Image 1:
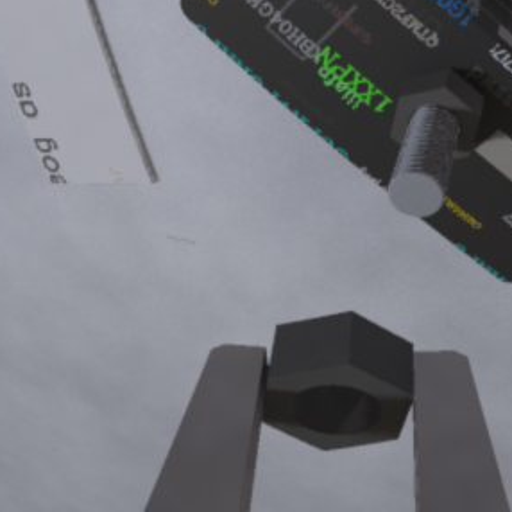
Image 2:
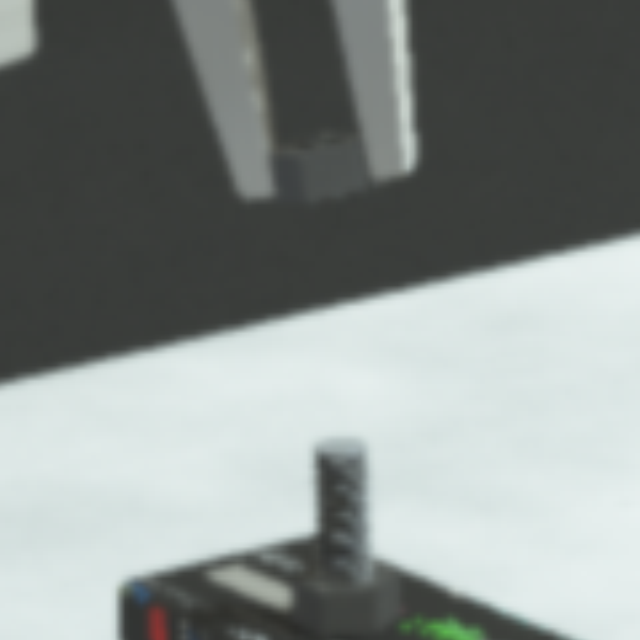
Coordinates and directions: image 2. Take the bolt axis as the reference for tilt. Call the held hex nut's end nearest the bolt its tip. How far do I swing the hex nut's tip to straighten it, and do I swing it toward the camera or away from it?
7°, away from the camera

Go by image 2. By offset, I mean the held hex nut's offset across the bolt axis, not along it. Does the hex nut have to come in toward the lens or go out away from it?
out

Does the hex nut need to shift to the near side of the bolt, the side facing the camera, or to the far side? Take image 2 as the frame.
far

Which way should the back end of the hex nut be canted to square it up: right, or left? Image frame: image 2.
It should be canted right.

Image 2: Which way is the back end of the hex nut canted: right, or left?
It's canted left.

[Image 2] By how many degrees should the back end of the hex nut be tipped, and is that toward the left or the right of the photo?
9°, toward the right.
